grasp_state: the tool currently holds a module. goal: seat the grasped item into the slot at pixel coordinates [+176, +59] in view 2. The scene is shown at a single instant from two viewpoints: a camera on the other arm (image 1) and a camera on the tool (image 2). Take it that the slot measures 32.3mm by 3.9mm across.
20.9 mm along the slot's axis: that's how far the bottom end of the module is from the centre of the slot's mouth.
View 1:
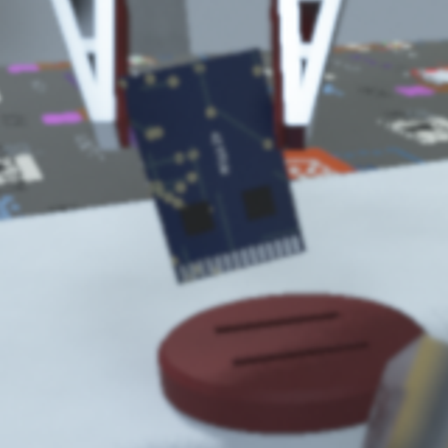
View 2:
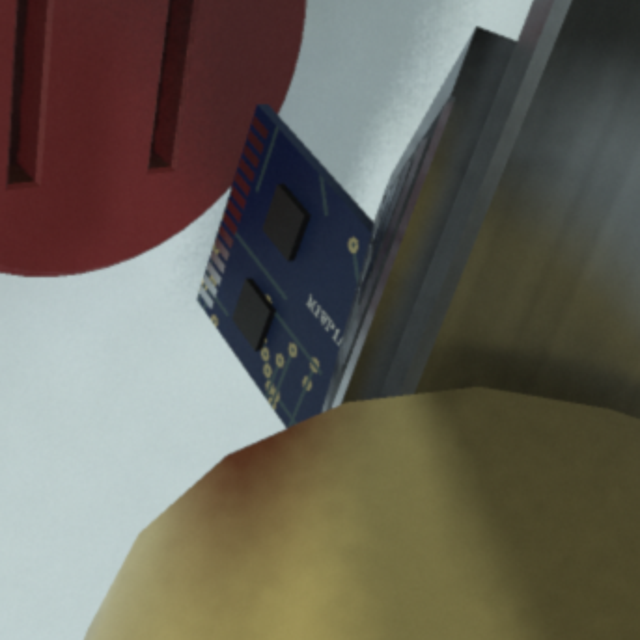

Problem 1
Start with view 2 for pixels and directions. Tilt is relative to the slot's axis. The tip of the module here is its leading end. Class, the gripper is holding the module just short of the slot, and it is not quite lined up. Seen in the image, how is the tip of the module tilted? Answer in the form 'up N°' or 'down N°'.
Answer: up 11°
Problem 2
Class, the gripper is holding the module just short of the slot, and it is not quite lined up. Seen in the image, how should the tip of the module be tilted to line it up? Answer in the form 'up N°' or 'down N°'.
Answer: down 11°
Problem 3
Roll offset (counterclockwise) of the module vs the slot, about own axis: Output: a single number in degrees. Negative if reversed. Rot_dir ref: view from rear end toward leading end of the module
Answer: -2
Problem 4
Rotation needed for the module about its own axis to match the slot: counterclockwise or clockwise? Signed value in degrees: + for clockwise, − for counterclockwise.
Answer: -2
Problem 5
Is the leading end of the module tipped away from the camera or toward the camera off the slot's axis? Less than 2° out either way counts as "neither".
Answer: neither
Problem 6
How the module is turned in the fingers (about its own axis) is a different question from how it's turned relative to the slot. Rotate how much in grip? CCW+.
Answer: -9°
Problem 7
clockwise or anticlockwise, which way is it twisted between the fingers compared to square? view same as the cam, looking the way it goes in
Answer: anticlockwise
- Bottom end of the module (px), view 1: [242, 267]
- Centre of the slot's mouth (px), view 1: [301, 352]
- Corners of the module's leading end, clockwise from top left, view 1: [177, 284], [305, 250], [306, 251], [178, 285]
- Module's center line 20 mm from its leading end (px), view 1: [219, 178]
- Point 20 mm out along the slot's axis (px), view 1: [296, 270]
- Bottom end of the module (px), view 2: [229, 206]
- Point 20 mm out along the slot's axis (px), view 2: [264, 116]
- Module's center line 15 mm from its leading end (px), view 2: [285, 278]
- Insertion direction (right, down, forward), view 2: [-0.65, -0.52, 0.56]
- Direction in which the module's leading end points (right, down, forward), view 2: [-0.52, -0.66, 0.55]
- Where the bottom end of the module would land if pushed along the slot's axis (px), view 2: [142, 141]
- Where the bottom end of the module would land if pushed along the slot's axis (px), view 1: [249, 353]
